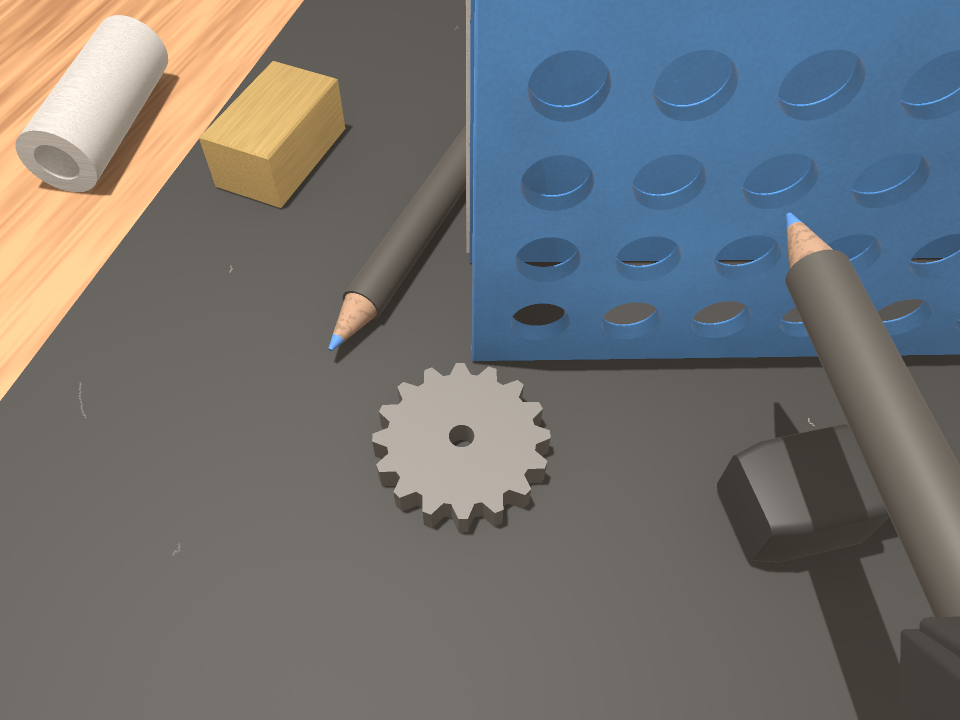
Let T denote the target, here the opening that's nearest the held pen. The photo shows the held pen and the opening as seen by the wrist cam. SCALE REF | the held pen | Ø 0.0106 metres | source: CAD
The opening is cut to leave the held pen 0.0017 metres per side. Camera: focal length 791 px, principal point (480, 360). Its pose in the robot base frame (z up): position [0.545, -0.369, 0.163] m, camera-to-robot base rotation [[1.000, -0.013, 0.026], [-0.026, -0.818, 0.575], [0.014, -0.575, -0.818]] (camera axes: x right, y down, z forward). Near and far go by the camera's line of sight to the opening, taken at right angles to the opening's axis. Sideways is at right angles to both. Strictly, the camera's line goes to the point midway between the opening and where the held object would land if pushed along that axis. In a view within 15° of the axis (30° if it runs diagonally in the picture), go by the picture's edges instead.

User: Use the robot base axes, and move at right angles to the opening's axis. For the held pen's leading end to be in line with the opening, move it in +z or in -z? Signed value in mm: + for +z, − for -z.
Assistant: -1.5
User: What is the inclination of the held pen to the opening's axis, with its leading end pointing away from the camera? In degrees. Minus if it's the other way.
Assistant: 3
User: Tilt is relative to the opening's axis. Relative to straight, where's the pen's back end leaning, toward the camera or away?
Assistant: It's leaning toward the camera.
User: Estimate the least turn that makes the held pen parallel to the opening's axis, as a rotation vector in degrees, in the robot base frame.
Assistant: [5, 0, -2]
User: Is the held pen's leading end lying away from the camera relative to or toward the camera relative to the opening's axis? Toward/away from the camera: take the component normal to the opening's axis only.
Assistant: toward
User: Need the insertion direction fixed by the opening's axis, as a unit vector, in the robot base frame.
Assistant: [0.00, 1.00, 0.00]
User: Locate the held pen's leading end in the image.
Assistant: (788, 214)
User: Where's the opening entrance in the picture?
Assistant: (780, 182)
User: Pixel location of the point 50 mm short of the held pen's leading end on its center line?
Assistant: (900, 443)
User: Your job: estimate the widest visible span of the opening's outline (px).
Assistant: 79 px
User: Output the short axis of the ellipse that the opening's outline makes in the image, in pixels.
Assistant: 50 px
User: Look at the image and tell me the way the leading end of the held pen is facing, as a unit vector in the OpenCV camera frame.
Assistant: [-0.07, -0.76, 0.64]
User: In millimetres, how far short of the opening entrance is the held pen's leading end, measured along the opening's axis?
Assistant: 10.3 mm
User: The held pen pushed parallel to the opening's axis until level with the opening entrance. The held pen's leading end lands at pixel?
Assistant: (775, 176)
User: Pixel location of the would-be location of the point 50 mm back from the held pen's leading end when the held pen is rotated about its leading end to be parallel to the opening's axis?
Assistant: (874, 459)
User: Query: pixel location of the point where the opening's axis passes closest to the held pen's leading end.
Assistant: (793, 220)
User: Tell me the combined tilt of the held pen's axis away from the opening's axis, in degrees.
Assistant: 5 degrees
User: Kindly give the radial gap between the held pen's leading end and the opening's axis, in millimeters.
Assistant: 2.1 mm
